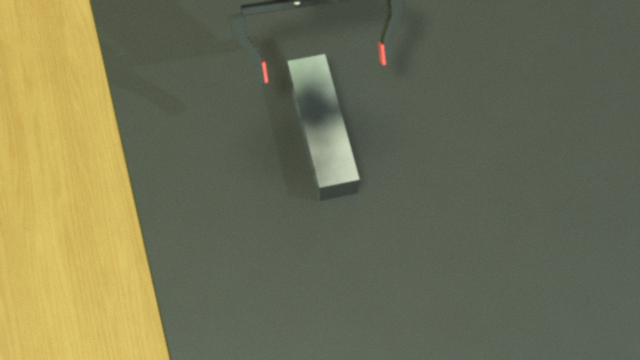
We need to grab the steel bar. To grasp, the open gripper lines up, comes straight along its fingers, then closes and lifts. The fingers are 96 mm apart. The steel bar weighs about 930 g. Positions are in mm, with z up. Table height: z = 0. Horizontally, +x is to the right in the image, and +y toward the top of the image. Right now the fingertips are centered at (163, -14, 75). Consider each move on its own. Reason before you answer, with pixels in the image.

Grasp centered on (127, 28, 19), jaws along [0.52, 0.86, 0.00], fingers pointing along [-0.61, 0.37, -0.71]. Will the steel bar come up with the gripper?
Open fingertips: (255, 107) and (311, 30)
Their height above the table: 19 mm
Way in: clear.
The fingers overlap it by 18 mm from their tips.
They meet a corner or a slope.
That's too steep for friction to hold.
Answer: No

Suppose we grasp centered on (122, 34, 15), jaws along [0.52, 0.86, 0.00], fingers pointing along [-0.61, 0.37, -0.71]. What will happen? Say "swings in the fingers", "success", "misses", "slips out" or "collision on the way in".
Open fingertips: (250, 103) and (306, 28)
Their height above the table: 15 mm
Way in: clear.
The fingers overlap it by 23 mm from their tips.
They meet a corner or a slope.
That's too steep for friction to hold.
Answer: slips out

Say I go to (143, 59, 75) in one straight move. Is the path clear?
Path of the gripper's tip: (324, 72) to (301, 1)
Height above the table: 75 mm to 75 mm
Nothing is in the way.
Answer: Yes.

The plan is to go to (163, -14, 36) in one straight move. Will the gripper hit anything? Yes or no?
Path of the gripper's tip: (324, 72) to (324, 97)
Height above the table: 75 mm to 36 mm
Nothing is in the way.
Answer: No
